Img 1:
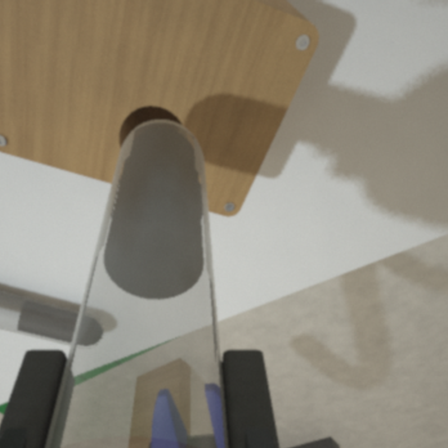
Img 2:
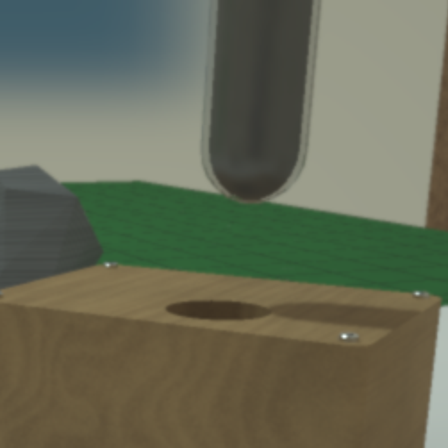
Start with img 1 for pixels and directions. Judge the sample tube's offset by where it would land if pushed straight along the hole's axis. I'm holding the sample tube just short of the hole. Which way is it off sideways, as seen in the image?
Right.
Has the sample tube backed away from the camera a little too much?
No
